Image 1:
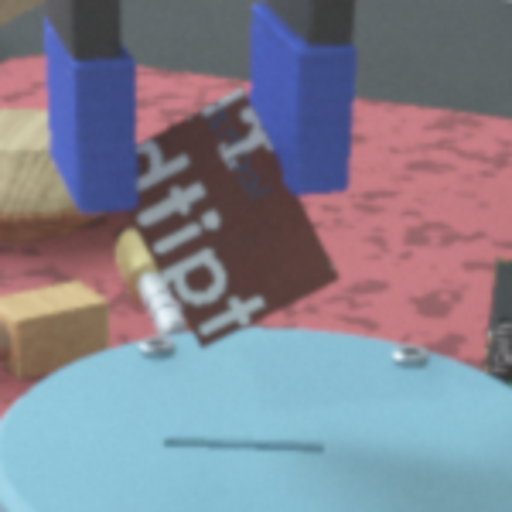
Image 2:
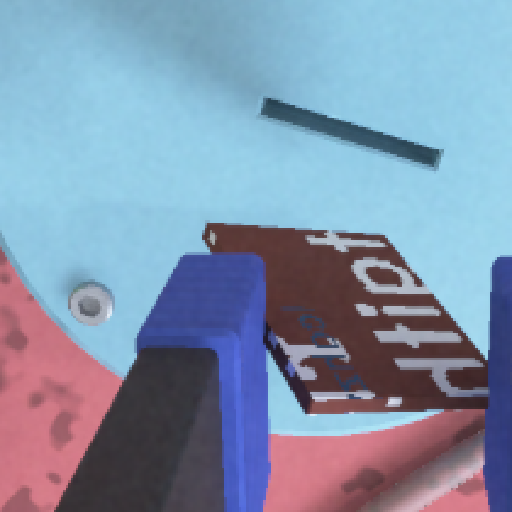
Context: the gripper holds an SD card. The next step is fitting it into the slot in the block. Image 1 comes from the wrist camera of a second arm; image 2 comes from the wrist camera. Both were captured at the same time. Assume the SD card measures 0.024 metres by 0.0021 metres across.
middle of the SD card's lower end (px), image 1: (270,313)
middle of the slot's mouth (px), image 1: (245,444)
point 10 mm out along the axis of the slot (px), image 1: (247,385)
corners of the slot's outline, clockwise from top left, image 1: (168,437), (323,443), (324,450), (167,444)
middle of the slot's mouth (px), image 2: (349,133)
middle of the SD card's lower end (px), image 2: (296,235)
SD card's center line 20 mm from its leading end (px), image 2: (365,333)
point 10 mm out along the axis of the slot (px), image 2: (346,152)
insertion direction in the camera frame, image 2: [0.01, -0.35, 0.94]
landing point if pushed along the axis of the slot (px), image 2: (308,192)
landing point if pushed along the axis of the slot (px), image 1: (265,418)
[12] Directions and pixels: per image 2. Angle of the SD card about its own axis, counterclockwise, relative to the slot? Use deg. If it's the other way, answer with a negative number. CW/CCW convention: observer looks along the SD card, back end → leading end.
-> 0
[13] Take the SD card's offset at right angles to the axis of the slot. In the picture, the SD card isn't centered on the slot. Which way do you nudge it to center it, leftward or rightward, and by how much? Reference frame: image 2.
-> Rightward, 3.5 mm
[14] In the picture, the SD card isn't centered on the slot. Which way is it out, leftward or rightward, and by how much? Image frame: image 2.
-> Leftward, 3.5 mm
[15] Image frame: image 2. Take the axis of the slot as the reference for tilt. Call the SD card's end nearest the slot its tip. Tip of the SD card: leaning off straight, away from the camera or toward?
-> Toward
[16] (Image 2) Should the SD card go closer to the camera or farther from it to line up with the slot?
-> Closer
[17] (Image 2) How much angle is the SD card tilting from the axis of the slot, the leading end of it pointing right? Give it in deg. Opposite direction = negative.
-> -29
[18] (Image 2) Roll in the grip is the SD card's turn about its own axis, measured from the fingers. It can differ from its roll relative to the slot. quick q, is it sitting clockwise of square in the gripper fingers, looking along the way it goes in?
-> yes
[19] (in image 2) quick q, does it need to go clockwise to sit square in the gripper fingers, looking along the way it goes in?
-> no
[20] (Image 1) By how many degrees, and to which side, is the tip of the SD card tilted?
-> 30° to the right
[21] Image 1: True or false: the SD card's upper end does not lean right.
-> true
